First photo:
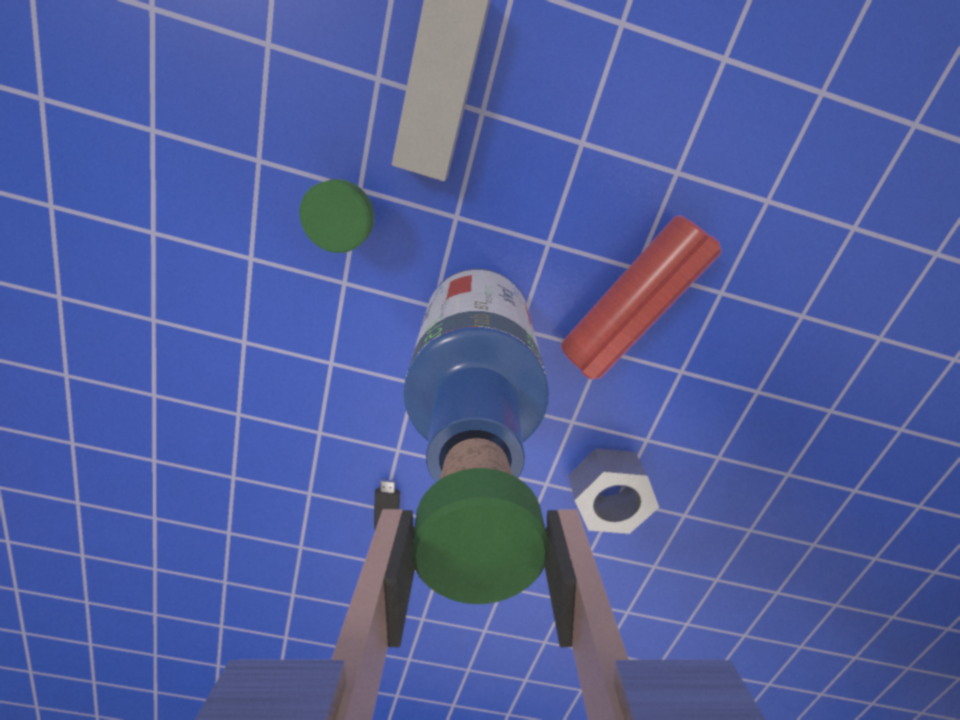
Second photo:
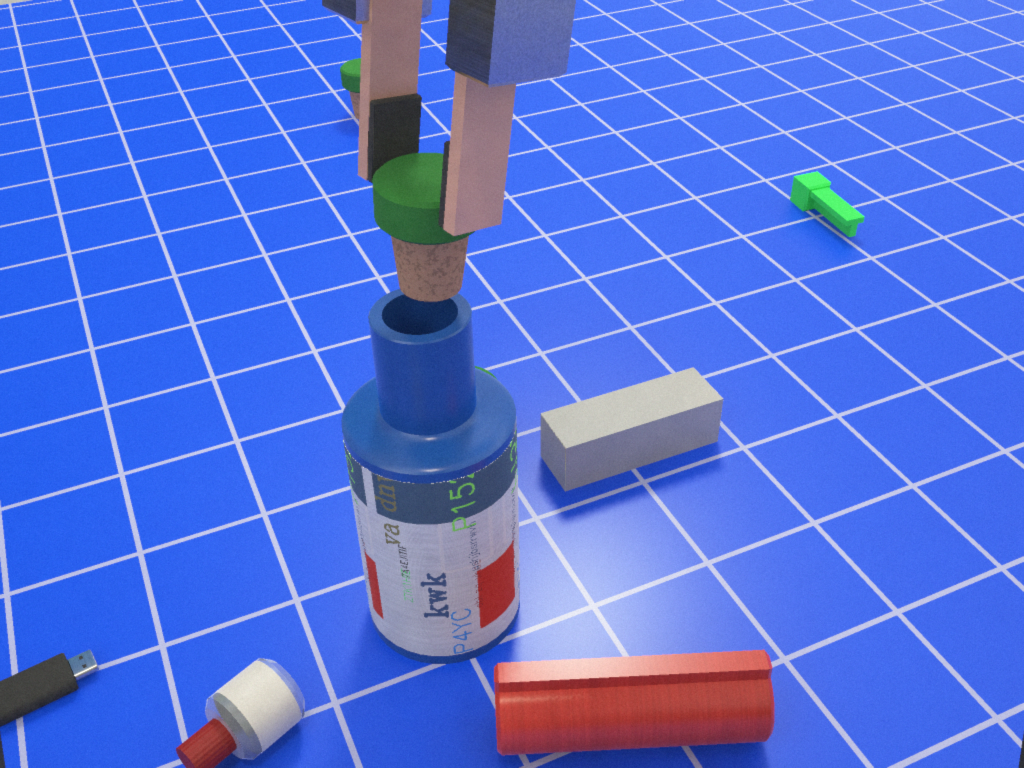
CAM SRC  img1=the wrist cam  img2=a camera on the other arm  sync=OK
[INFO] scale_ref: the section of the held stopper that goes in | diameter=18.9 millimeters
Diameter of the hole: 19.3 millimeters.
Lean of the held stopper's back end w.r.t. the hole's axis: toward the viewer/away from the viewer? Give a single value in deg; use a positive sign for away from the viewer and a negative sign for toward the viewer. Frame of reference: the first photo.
-2
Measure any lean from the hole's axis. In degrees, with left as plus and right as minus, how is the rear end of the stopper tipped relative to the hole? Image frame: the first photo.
-2°
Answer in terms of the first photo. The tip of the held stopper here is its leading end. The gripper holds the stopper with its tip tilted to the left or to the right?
The tip is tilted to the left.
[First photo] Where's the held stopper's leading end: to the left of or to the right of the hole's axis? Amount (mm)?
0.2 mm right
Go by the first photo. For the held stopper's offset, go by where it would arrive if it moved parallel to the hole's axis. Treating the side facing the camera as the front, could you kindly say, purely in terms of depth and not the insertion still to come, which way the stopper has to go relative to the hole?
Toward the back
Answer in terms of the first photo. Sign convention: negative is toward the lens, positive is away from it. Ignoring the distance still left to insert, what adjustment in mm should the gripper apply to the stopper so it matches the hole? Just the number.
3.7
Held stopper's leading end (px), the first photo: (476, 466)
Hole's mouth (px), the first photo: (475, 460)
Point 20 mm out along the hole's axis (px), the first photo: (474, 514)
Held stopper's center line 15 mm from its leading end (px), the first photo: (478, 506)
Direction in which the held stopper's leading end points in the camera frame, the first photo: [-0.04, -0.38, 0.92]
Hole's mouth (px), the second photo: (420, 312)
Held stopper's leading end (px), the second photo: (430, 283)
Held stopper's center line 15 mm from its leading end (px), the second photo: (429, 231)
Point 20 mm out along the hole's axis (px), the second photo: (413, 243)
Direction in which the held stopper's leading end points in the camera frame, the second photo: [-0.04, 0.78, 0.62]
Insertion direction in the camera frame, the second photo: [0.02, 0.78, 0.62]
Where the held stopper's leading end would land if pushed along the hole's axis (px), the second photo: (432, 307)
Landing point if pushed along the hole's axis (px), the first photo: (476, 449)
